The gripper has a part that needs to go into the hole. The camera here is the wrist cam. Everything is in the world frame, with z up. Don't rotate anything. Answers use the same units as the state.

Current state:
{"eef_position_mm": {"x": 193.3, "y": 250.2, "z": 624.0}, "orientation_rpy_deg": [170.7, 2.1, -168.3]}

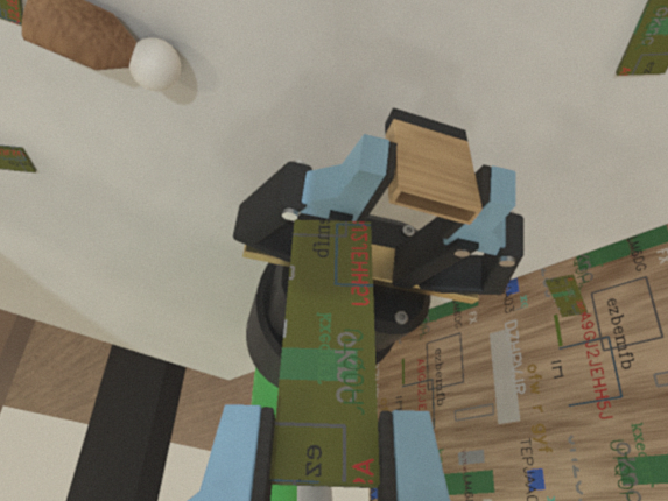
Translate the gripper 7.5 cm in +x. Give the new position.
{"x": 268.3, "y": 250.2, "z": 624.0}
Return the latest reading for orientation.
[170.7, 2.1, -168.3]
